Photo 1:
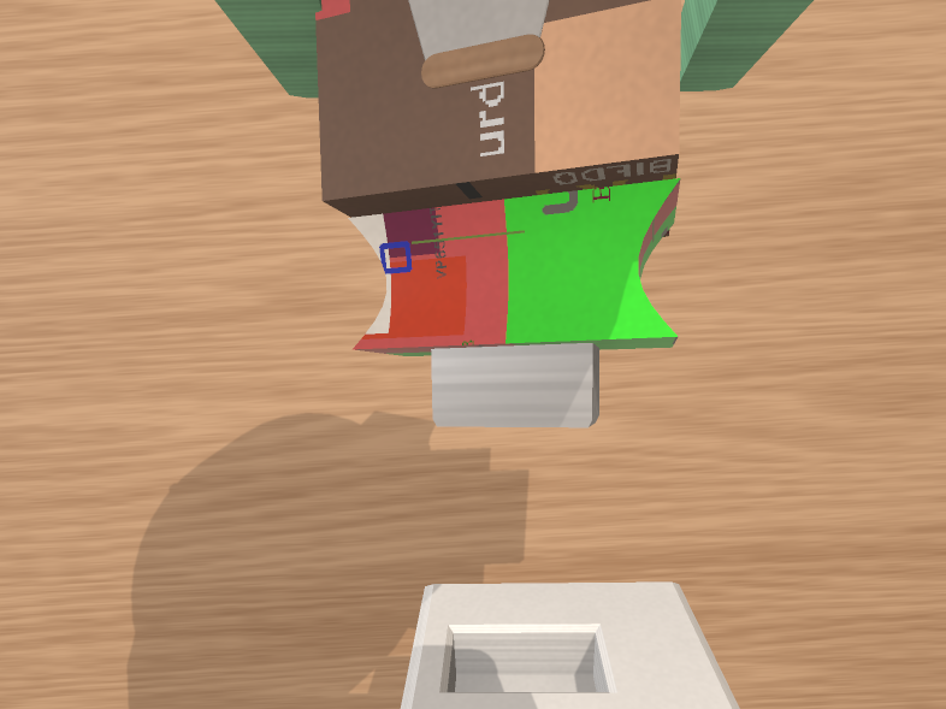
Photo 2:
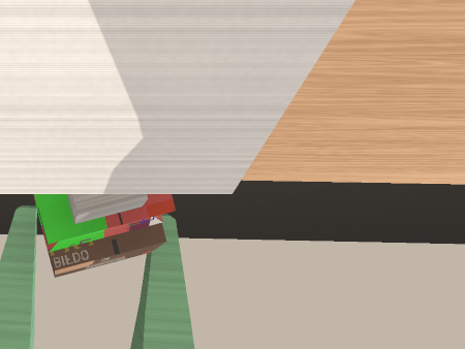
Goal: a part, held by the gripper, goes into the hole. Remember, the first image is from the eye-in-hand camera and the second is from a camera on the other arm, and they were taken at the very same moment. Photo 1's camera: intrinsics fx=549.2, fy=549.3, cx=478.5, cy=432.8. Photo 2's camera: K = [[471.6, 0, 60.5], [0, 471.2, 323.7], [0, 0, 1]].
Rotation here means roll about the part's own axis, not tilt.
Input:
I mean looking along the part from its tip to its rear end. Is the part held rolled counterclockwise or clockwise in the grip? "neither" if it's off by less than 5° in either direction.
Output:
Counterclockwise
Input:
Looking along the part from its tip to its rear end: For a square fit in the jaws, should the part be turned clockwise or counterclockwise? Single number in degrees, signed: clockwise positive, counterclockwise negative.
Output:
18.1
